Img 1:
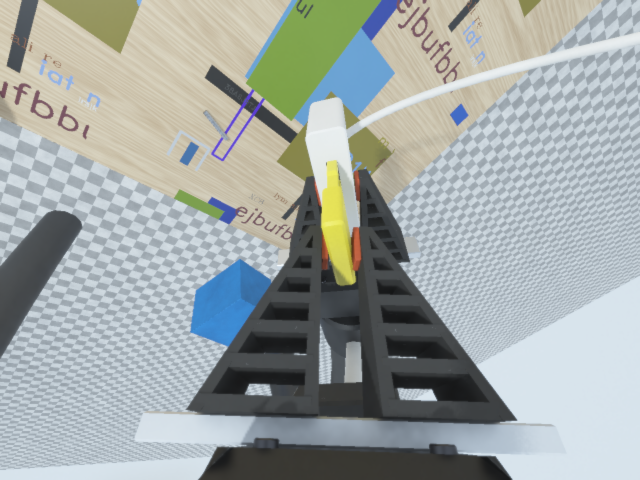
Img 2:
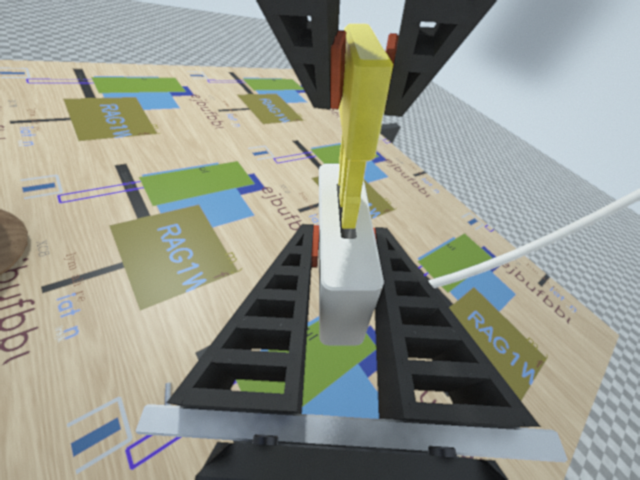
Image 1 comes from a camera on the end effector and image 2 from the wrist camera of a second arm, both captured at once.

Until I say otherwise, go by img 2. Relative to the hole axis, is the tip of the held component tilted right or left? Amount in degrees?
0°
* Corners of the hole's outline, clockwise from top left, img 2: (336, 183), (349, 183), (357, 238), (340, 238)
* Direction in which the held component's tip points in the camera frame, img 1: [0.02, -0.69, 0.72]
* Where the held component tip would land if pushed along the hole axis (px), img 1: (336, 184)
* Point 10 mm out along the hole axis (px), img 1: (337, 200)
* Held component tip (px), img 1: (336, 185)
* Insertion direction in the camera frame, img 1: [0.02, -0.69, 0.73]
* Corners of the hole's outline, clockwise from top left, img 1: (325, 162), (336, 160), (346, 211), (336, 213)
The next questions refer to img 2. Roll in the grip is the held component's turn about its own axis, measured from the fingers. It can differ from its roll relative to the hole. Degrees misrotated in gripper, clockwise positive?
-13°
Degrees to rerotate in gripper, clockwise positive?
+13°
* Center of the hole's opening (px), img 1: (336, 188)
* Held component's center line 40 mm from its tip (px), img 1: (339, 241)
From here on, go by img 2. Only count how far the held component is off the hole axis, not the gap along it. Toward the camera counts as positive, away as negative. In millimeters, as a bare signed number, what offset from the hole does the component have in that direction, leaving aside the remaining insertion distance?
-2.4
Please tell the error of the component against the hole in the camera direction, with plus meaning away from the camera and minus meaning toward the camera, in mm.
+2.4 mm
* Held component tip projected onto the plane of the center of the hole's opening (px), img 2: (346, 203)
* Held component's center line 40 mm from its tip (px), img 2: (360, 81)
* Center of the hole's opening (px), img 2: (345, 208)
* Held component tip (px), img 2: (346, 202)
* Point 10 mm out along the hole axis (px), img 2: (348, 185)
